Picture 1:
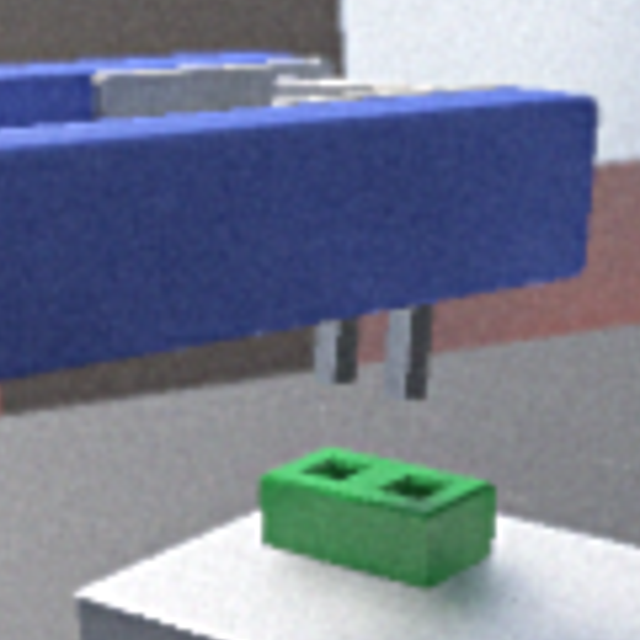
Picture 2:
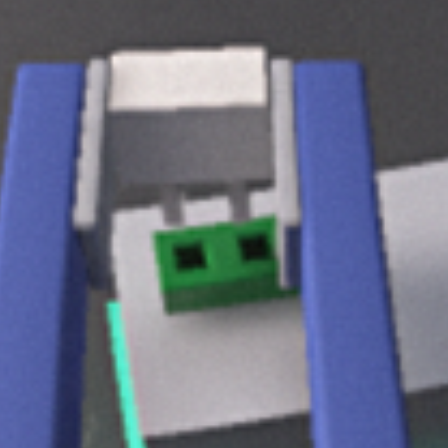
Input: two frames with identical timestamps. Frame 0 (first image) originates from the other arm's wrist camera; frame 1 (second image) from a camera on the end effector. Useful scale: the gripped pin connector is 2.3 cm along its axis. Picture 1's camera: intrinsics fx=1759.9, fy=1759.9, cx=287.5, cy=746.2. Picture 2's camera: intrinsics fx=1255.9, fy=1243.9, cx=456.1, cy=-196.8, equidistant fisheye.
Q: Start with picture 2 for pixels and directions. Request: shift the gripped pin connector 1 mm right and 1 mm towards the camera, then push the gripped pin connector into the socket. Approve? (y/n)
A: No. Swing the gripped pin connector's top 10.3 degrees towards the camera, pivoting on its tip. Roll it 8.3 degrees counterclockwise, as seen from its top. Then make that move, and push it straight in.
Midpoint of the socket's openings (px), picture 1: (374, 477)
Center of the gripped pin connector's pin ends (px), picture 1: (368, 390)
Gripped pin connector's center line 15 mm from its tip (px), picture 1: (384, 191)
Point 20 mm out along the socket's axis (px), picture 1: (368, 222)
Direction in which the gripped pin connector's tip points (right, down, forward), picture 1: [-0.07, 0.94, 0.34]
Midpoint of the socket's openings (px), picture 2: (224, 251)
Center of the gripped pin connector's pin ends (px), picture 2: (208, 217)
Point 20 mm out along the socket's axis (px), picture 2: (212, 160)
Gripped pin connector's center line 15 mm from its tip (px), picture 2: (194, 127)
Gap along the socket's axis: 7 mm
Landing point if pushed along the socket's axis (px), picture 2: (212, 245)
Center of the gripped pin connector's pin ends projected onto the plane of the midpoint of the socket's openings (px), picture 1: (370, 471)
